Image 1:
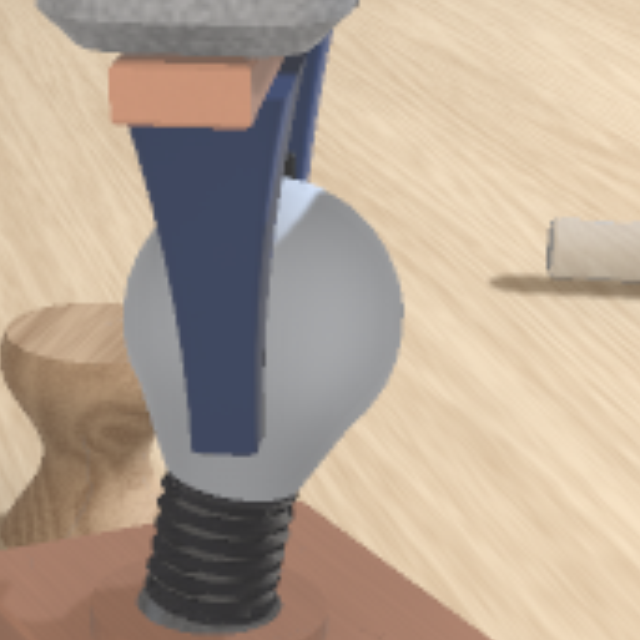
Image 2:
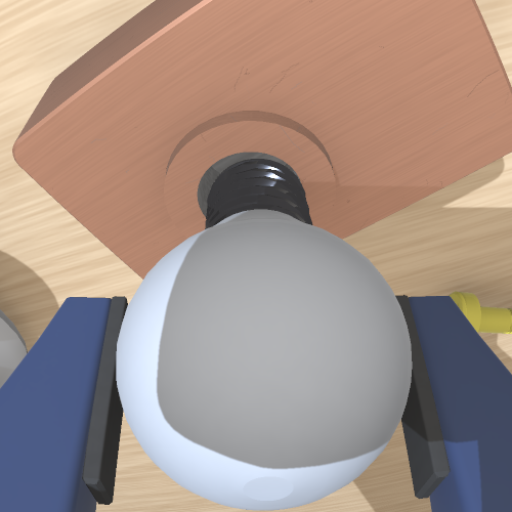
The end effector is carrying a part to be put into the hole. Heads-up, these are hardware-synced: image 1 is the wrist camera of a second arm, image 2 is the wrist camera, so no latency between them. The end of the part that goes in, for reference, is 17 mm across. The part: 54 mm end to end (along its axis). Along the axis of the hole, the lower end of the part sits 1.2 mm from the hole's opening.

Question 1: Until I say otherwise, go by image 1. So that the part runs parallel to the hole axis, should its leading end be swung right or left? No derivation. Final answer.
Right
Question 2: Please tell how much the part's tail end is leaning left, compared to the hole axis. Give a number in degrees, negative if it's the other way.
-8
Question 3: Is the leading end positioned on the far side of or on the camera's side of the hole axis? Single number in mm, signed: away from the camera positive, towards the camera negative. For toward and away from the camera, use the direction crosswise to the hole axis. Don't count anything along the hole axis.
-1.1
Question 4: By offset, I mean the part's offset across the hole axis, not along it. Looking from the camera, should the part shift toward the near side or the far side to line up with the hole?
Far side
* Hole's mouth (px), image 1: [209, 602]
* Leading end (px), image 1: [208, 597]
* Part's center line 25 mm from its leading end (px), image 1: [244, 410]
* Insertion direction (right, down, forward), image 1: [-0.05, 0.96, 0.26]
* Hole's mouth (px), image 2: [250, 196]
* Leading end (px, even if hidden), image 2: [256, 200]
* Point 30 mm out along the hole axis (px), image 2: [254, 335]
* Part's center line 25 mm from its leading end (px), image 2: [261, 296]
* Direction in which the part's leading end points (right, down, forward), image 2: [0.01, -0.52, 0.86]
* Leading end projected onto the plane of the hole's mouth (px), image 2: [256, 196]
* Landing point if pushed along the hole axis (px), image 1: [208, 606]
